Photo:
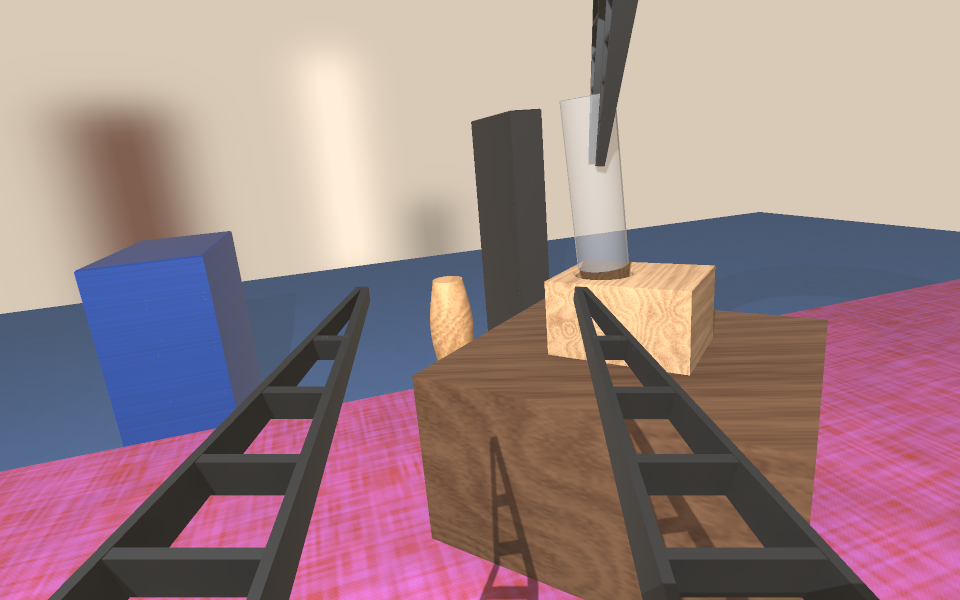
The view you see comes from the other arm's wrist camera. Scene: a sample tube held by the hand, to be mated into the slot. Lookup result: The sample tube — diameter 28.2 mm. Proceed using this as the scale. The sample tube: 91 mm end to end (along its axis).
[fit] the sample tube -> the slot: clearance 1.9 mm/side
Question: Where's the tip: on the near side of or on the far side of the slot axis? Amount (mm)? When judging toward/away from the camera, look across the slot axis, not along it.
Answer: Hard to tell from this view: probably between 0.0 mm and 11.0 mm to the far side. I'd look again from closer, or from another side.
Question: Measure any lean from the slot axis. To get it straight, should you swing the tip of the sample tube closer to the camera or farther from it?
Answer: closer
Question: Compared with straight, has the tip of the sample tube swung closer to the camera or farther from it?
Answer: farther
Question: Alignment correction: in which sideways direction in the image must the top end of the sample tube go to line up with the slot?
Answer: Right
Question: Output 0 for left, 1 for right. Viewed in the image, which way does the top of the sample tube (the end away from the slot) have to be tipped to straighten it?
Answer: 1
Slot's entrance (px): (604, 272)
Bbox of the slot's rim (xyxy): [575, 266, 633, 279]
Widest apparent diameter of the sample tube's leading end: 46 px
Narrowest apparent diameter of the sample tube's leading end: 12 px
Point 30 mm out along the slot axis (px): (603, 219)
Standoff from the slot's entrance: 3.1 mm
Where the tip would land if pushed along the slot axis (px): (603, 271)
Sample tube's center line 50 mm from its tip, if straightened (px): (601, 175)
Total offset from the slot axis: 2.9 mm
